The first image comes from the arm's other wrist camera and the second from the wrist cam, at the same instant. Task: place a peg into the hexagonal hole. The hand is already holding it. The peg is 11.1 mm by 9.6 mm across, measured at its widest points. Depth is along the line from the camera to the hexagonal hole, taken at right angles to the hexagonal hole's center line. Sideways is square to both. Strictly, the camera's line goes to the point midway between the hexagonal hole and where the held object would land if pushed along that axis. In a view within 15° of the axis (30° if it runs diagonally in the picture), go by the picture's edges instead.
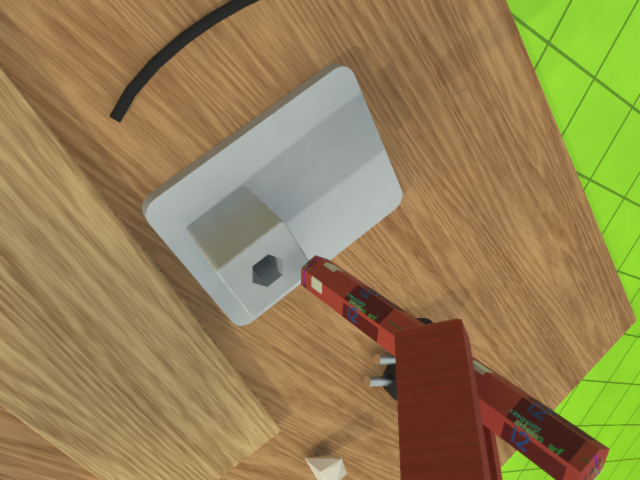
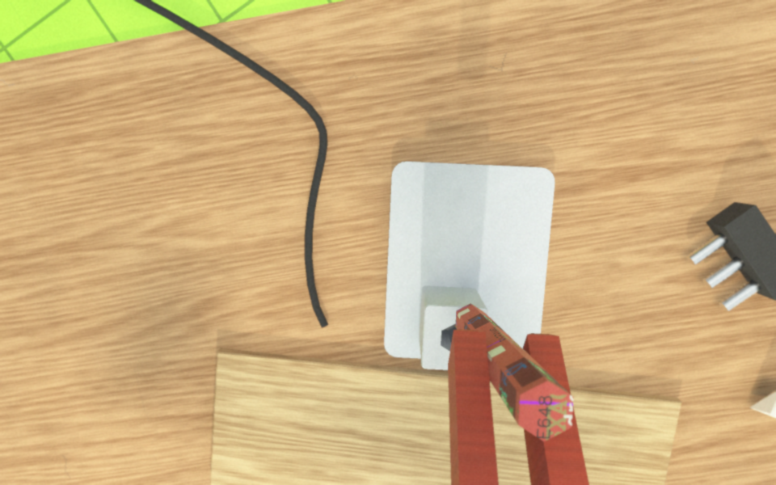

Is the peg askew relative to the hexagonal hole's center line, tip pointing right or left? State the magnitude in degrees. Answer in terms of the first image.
7 degrees left

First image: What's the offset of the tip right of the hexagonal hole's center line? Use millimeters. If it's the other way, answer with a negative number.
10
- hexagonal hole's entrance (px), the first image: (267, 270)
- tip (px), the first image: (314, 271)
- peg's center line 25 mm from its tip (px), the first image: (371, 312)
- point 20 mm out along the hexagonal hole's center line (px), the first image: (299, 306)
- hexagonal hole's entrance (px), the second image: (454, 338)
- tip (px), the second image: (469, 319)
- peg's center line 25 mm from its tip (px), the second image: (483, 335)
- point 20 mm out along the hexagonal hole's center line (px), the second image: (460, 359)
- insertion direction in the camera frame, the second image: [0.02, -0.16, 0.99]
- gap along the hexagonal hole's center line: 9 mm
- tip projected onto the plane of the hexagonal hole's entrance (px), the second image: (466, 311)
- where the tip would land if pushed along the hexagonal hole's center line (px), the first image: (300, 257)

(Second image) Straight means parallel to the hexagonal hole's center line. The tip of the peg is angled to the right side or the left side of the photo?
It is angled to the left side.

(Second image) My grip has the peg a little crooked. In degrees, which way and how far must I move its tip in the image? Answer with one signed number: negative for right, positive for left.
-4°
